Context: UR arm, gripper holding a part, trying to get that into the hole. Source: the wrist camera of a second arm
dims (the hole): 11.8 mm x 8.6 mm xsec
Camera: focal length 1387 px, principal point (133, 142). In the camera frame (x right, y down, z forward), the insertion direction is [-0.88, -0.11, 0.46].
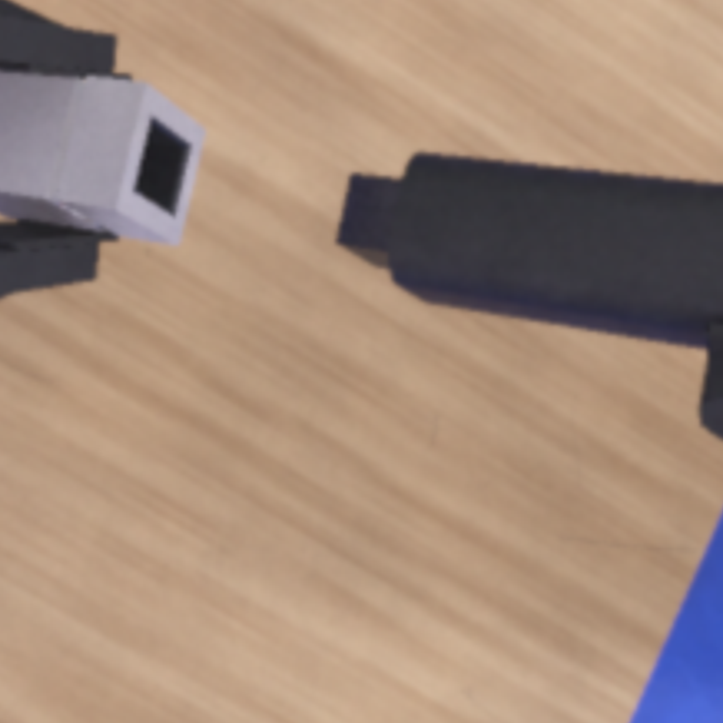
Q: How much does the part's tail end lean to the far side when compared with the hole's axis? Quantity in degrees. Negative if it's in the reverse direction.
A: -5
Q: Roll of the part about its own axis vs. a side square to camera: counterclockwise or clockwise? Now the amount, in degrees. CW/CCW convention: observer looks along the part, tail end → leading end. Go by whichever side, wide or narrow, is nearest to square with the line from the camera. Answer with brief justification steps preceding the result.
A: Across its leading end, its midline runs from (353, 254) to (367, 187)
Square to the camera, that would run from (355, 255) to (365, 186)
So it's rolled about 11° clockwise
=> clockwise, 11°
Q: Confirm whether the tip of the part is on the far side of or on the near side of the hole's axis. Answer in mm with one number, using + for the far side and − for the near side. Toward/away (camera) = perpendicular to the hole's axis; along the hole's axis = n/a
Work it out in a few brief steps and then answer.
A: Leading end at (360, 220), hole at (163, 167)
Gap along the axis ≈ 29.1 mm
Pushed straight in, it lands at (124, 186)
Its miss has a component of 35.6 px to the near side
Scale that way ≈ 3.75 px/mm
Offset = 35.6 / 3.75 = 9.5 mm
=> -9.5
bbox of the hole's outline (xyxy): [135, 120, 189, 212]
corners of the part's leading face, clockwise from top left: (349, 174), (384, 199), (370, 265), (334, 242)
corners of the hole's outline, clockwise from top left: (152, 120), (189, 148), (174, 212), (135, 188)
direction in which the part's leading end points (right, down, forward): [-0.83, -0.10, 0.54]
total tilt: 5°
